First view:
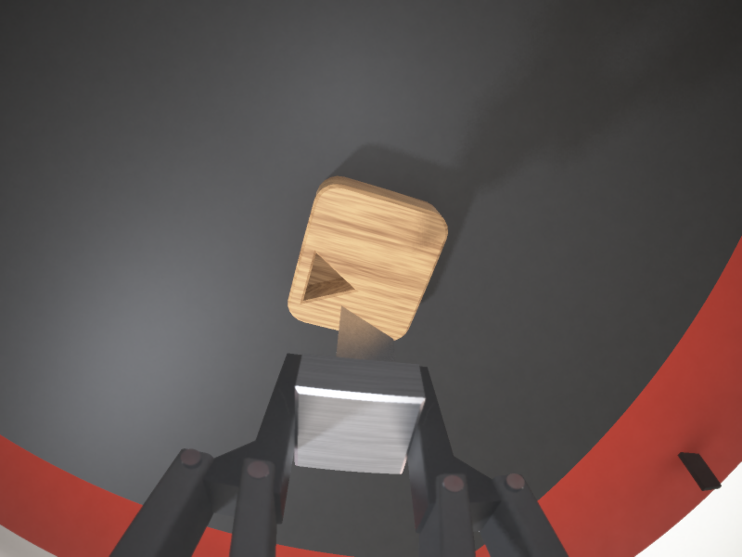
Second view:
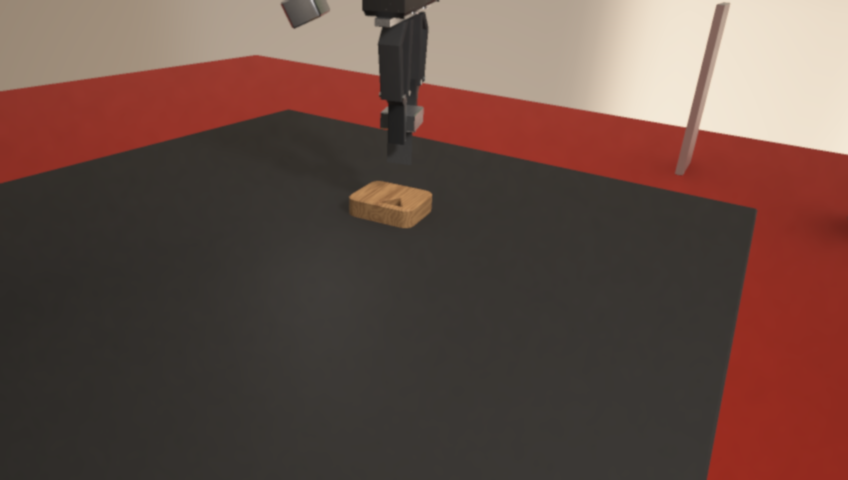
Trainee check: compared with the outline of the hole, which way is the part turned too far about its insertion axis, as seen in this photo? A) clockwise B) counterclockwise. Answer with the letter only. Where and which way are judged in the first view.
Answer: B
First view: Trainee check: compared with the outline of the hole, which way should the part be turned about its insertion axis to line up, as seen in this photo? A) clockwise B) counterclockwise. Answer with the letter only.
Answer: A
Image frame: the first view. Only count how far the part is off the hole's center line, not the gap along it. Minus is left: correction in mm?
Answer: -13.2 mm
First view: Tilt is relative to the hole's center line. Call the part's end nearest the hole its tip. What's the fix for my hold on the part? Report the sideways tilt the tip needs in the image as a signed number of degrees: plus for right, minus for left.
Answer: -3°
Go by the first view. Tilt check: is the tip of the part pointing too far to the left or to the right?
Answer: right
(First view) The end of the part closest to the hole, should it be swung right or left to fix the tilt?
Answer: It should be swung left.
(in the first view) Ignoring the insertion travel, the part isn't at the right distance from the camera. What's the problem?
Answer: It's too far from the camera.
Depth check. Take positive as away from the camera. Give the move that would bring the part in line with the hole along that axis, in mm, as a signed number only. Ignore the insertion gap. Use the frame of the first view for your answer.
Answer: -3.0
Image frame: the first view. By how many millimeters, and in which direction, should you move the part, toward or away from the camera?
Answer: 3.0 mm toward the camera
